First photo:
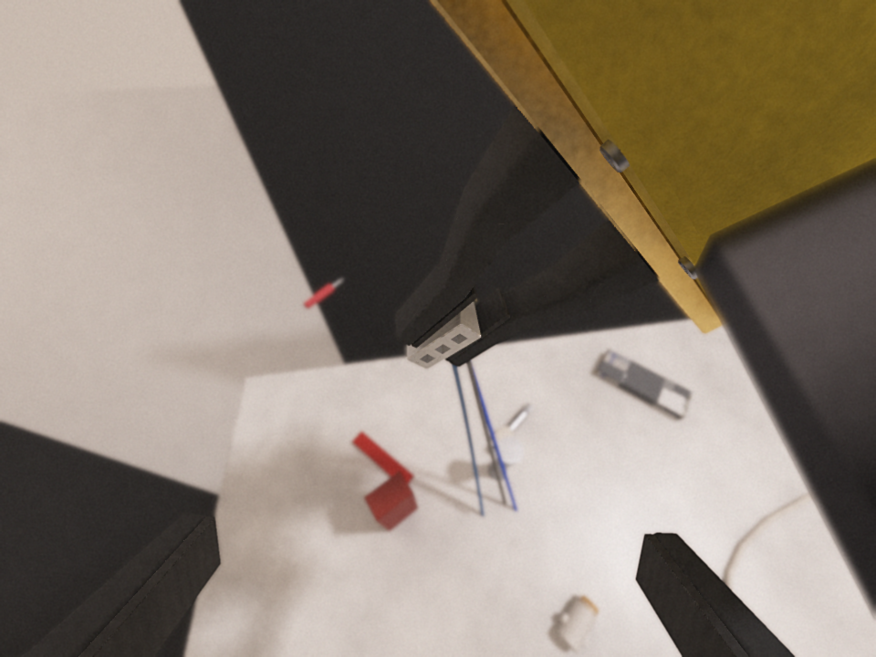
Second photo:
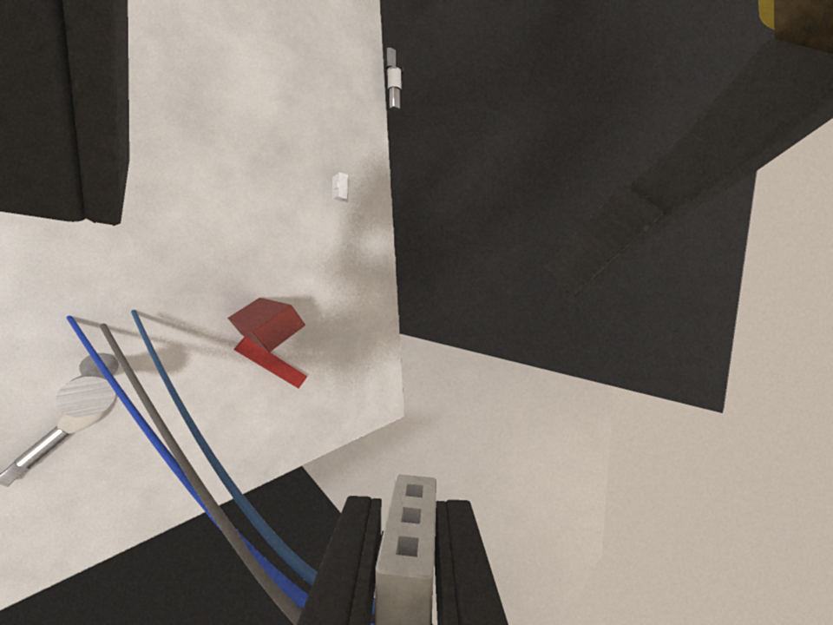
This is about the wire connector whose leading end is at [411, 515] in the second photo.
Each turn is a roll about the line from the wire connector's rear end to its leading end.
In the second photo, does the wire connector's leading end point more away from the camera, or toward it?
Toward
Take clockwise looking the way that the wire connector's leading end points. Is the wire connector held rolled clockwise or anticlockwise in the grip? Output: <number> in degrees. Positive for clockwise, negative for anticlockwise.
-5
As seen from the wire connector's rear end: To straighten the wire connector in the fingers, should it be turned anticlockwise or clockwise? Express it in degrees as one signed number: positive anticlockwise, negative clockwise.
-5
